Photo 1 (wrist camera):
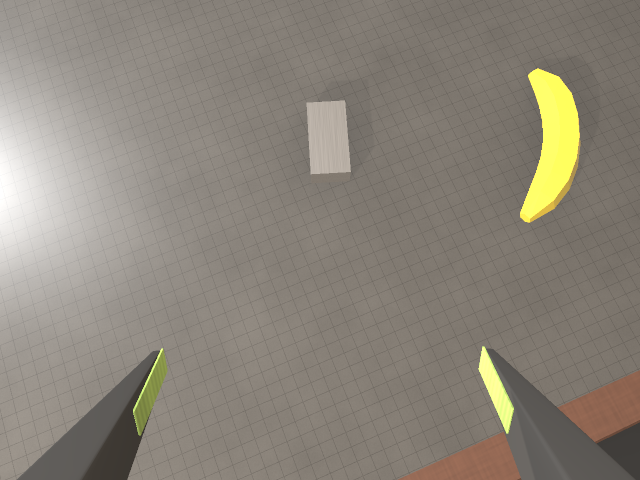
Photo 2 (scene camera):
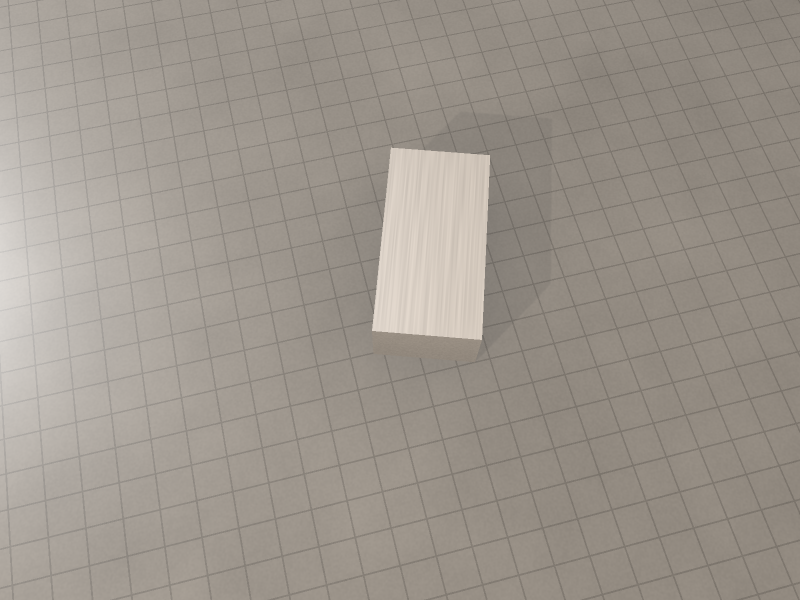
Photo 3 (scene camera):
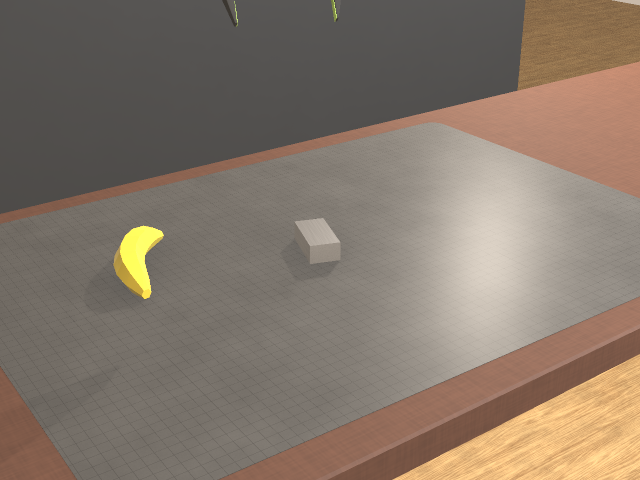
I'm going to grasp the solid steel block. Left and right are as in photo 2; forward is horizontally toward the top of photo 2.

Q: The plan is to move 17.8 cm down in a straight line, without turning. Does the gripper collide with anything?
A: Yes
